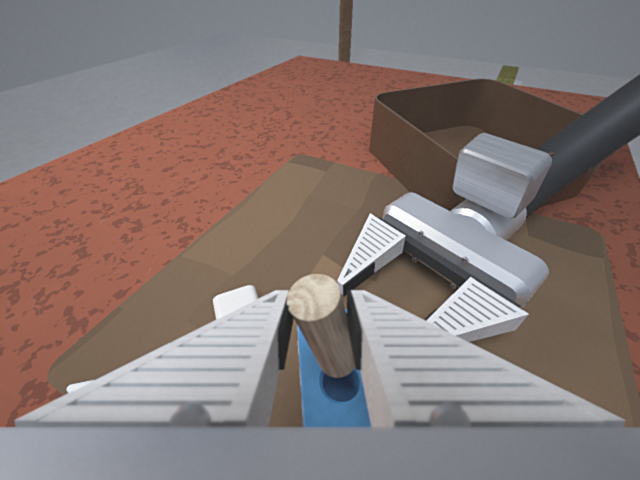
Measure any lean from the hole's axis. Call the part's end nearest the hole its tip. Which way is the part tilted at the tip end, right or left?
Right
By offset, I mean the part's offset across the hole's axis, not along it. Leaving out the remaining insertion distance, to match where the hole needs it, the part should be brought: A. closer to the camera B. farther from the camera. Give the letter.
A
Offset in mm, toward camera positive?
-3.6 mm
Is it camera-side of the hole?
No.
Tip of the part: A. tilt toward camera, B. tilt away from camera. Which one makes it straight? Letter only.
A
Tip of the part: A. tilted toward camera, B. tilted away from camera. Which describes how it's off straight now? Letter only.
B
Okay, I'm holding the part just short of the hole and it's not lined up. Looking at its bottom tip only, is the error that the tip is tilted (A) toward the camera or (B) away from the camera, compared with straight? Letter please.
B
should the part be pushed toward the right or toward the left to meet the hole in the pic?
toward the right
